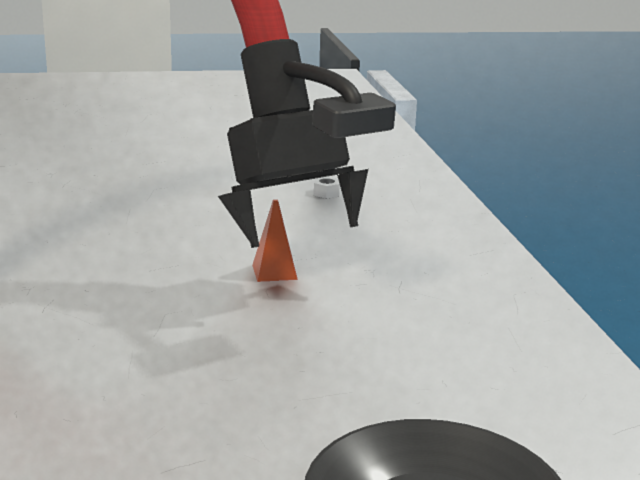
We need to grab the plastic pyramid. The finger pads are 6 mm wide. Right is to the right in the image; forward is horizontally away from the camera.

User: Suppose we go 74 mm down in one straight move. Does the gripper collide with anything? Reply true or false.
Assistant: true
